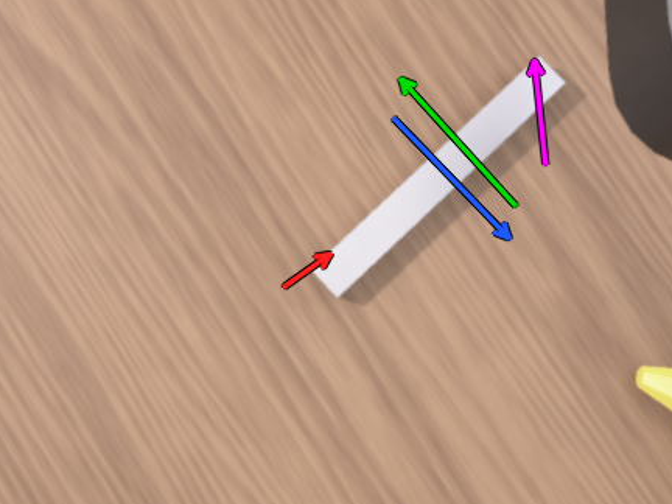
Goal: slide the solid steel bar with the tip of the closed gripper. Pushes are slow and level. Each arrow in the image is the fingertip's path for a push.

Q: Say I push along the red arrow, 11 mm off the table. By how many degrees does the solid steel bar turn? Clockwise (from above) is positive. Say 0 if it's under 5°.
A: 0
